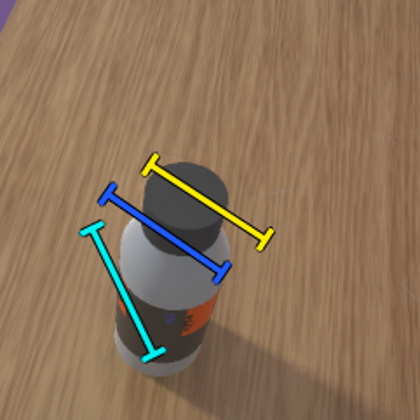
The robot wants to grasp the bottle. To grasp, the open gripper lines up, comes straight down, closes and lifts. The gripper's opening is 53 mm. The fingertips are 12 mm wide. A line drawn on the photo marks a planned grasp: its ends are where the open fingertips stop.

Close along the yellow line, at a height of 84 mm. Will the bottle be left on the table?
Yes.
